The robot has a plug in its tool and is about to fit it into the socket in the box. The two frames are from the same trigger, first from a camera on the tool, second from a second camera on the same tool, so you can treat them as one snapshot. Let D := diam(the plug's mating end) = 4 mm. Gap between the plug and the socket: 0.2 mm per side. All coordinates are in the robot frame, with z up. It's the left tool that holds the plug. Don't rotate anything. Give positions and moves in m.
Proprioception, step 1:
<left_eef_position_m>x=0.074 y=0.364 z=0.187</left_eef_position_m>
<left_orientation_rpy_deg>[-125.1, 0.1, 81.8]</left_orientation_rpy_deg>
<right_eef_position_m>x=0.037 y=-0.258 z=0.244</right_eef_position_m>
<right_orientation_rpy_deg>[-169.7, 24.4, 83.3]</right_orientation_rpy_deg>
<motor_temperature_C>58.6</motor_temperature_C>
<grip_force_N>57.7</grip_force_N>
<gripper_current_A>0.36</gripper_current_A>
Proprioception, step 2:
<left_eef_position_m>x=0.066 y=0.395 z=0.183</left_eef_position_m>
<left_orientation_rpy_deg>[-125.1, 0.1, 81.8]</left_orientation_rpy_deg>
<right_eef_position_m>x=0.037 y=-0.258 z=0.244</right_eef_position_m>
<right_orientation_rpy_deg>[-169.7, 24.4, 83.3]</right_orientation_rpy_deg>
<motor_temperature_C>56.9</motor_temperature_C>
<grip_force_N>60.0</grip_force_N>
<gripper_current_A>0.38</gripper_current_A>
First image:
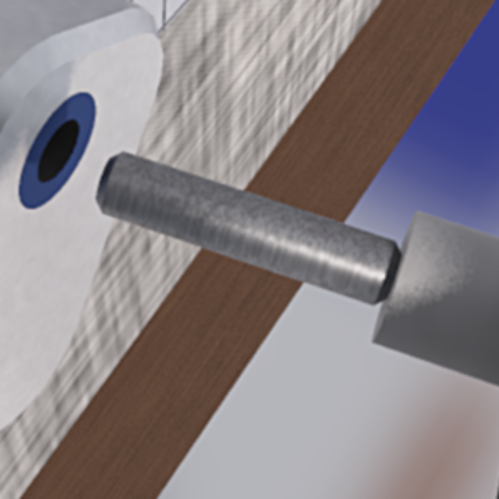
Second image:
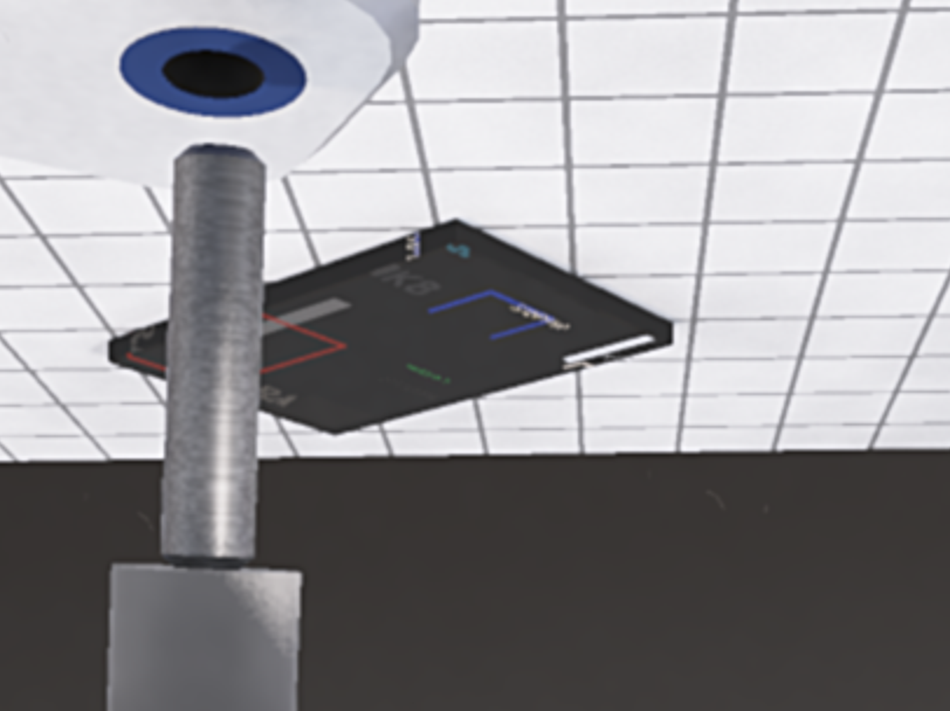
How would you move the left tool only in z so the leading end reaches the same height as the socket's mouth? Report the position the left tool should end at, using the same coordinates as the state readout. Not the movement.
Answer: x=0.066 y=0.395 z=0.179

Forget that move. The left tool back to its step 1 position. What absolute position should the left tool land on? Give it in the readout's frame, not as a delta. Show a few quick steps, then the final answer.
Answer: Now at x=0.066 y=0.395 z=0.183
Move by x=0.008 y=-0.031 z=0.004
x: 0.066 + 0.008 = 0.074
y: 0.395 - 0.031 = 0.364
z: 0.183 + 0.004 = 0.187
Answer: x=0.074 y=0.364 z=0.187

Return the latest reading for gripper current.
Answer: 0.38 A

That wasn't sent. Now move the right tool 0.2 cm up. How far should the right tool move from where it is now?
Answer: x=0.000 y=0.000 z=0.002
